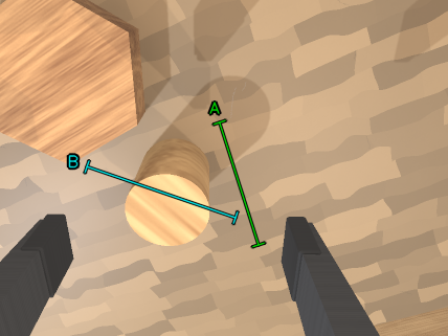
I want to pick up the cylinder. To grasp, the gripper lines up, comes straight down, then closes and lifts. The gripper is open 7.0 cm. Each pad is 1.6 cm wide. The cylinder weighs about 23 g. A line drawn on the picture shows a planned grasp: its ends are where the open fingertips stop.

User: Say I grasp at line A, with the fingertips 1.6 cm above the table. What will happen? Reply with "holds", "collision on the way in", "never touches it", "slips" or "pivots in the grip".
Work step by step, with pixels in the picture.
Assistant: Open fingertips: [219, 122] and [258, 244]
Way in: clear.
Between the pads: nothing. They close 0.5 cm to the side of it.
Answer: never touches it
